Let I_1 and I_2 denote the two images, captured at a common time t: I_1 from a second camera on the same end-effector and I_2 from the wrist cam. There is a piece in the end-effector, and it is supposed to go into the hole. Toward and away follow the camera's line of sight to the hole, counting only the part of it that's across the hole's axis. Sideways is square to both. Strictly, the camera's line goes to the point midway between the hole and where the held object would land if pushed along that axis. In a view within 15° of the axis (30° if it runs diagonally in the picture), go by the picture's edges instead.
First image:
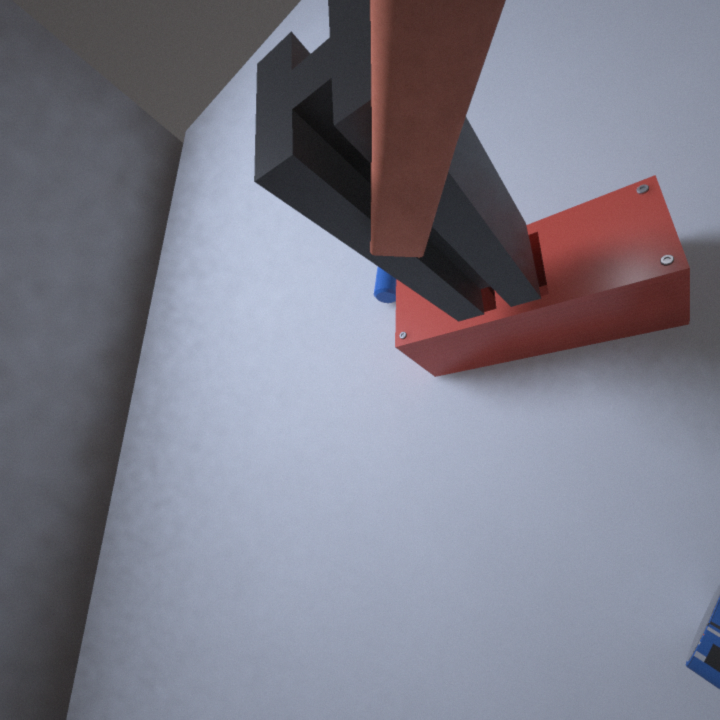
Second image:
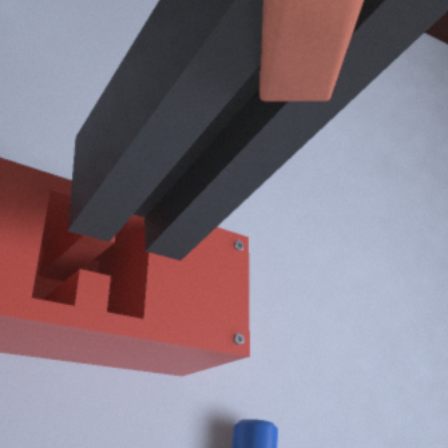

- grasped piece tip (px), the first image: (491, 273)
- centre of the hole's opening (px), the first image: (503, 274)
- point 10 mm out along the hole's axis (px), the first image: (496, 263)
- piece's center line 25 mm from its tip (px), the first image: (469, 250)
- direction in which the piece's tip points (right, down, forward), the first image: [0.59, 0.20, 0.78]
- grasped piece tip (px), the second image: (128, 198)
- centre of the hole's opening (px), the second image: (97, 255)
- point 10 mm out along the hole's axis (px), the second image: (110, 245)
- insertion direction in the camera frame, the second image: [-0.60, 0.34, 0.73]
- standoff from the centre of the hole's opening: 19 mm
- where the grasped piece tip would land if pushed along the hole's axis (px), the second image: (102, 221)
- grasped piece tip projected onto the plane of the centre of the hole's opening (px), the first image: (505, 295)
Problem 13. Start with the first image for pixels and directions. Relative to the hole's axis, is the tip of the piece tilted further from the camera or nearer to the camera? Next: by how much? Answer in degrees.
10 degrees further
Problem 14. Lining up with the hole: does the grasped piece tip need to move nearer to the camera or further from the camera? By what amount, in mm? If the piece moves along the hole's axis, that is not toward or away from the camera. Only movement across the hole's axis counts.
11 mm further
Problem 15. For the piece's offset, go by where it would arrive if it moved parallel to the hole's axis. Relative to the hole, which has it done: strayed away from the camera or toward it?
toward
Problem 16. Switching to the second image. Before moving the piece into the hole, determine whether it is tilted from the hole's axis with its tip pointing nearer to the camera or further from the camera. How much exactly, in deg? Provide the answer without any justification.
8 degrees nearer
